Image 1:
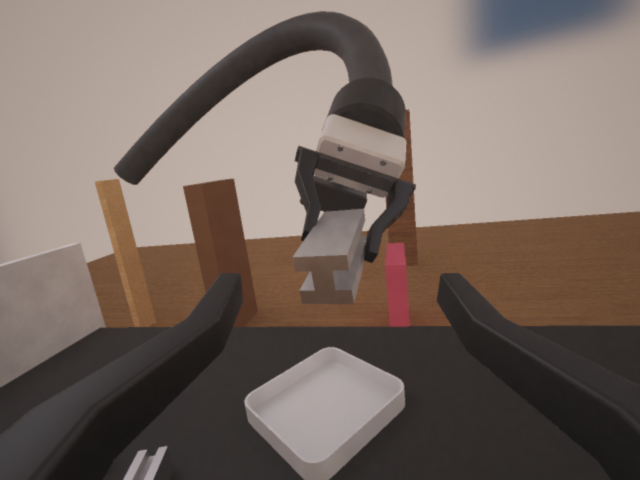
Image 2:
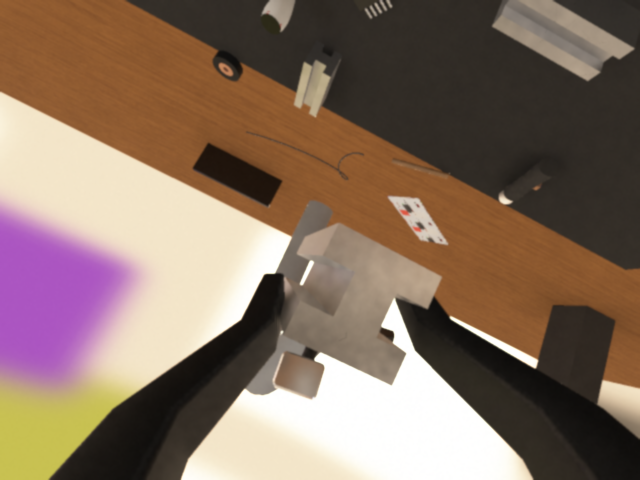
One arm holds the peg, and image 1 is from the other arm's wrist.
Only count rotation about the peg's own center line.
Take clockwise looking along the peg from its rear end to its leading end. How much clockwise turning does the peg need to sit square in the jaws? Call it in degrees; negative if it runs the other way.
-27

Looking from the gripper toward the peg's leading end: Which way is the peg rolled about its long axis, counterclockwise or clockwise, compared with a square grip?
clockwise
